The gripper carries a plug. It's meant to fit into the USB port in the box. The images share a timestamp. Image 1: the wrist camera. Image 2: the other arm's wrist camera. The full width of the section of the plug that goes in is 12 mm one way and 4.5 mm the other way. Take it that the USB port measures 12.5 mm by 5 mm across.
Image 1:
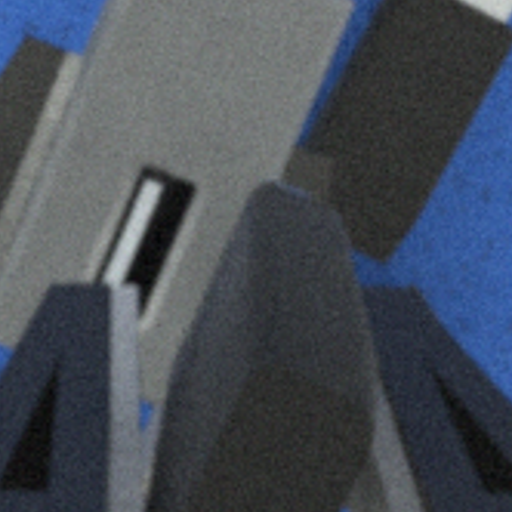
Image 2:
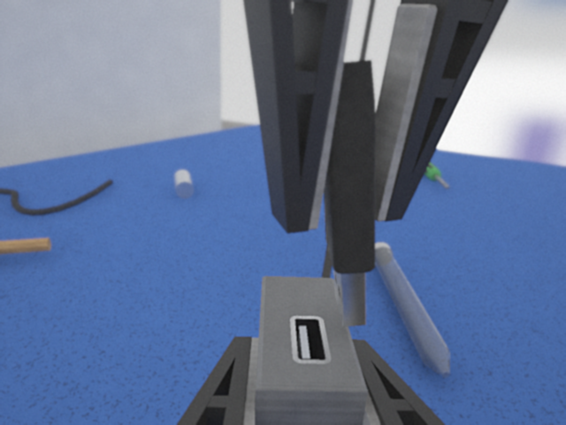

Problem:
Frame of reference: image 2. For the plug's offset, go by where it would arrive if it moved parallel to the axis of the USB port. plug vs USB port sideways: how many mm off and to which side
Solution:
7.2 mm, right
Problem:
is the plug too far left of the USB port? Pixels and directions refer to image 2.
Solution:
no
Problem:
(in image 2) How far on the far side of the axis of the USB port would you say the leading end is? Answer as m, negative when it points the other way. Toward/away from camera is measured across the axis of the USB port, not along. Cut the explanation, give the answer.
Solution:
0.0056
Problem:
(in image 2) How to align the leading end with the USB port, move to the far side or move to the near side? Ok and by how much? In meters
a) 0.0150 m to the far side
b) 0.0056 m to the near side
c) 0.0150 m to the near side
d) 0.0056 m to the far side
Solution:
b
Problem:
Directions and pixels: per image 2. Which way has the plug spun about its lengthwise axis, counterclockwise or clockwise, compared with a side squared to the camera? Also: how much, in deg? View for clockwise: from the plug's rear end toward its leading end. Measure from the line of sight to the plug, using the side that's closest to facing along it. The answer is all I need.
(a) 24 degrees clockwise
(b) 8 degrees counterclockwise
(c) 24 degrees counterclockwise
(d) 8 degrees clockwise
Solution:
b
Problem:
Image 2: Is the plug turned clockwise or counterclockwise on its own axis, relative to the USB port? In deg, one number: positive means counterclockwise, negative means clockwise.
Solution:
-2
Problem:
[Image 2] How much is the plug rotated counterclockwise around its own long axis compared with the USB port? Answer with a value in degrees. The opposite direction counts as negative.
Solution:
-2
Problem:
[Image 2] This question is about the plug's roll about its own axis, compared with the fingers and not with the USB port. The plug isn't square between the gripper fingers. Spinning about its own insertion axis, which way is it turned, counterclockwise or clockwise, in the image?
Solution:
clockwise
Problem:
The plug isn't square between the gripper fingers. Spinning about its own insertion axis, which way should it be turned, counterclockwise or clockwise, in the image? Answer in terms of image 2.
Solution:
counterclockwise
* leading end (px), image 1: [257, 252]
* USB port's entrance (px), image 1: [141, 243]
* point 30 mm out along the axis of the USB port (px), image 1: [155, 406]
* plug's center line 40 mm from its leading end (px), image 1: [255, 475]
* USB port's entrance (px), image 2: [309, 337]
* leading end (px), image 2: [349, 308]
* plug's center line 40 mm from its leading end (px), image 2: [344, 100]
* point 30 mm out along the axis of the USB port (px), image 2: [322, 187]
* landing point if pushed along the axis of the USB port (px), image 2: [347, 326]
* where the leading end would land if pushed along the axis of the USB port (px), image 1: [251, 235]
